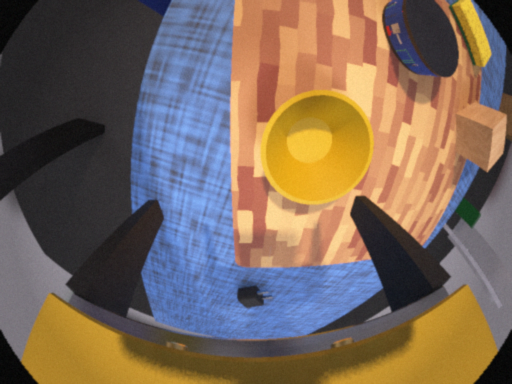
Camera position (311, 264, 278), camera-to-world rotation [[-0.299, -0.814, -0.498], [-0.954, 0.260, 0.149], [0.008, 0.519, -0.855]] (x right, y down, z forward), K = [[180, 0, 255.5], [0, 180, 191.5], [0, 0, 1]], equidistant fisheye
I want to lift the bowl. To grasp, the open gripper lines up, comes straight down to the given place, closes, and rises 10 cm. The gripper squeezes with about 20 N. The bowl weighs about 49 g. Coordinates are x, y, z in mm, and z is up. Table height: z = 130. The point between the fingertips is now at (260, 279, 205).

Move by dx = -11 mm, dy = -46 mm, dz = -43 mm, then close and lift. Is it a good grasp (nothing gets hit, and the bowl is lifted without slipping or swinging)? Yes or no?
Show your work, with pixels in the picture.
Open fingertips: (246, 168) and (376, 169)
Their height above the table: 32 mm
Way in: clear.
The fingers overlap it by 3 mm from their tips.
Width at the pads: 83 mm
Once gripped, the pads press on it about 10° from head-on.
Weight: about 49 g
Center of mass: (314, 145), 13 mm horizontally from the middle of where it's gripped
The pads can hold that.
Answer: Yes

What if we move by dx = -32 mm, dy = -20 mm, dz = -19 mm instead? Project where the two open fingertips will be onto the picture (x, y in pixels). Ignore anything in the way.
(220, 221) and (364, 215)

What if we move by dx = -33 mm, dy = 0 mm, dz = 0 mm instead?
(189, 248) and (350, 242)
